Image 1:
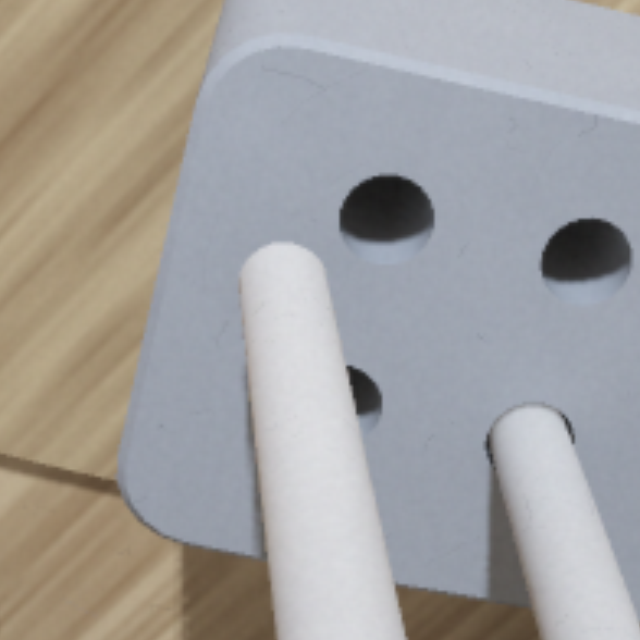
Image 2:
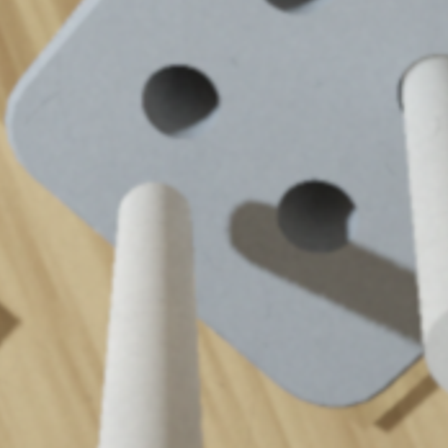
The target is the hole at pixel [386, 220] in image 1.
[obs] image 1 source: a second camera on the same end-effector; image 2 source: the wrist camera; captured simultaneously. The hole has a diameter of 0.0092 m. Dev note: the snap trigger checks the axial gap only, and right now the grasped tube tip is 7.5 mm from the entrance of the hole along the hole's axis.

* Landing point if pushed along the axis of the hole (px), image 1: (282, 249)

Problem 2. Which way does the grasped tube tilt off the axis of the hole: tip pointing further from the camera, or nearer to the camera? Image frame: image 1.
Nearer

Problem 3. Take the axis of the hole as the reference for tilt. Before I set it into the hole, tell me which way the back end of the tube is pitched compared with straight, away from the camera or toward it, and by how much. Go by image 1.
Away from the camera by 7.9°
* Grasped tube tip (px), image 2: (155, 212)
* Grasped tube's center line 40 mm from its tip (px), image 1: (326, 551)

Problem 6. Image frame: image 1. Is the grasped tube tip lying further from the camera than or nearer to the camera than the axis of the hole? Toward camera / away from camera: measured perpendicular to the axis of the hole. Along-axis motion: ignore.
Further

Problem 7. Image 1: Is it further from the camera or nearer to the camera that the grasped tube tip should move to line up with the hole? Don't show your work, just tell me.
Nearer
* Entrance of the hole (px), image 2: (180, 102)
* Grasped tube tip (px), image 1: (281, 277)

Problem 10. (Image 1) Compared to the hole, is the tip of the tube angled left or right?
Left.

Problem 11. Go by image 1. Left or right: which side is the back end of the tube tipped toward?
Right
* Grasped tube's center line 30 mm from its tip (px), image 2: (153, 362)
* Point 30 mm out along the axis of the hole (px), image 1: (409, 344)
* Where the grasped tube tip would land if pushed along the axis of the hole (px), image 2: (166, 184)

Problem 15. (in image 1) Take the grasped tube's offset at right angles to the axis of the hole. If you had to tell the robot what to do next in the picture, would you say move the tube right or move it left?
I'd say move it right.

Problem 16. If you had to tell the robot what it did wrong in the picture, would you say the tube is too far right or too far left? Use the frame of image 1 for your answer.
I'd say it's too far left.
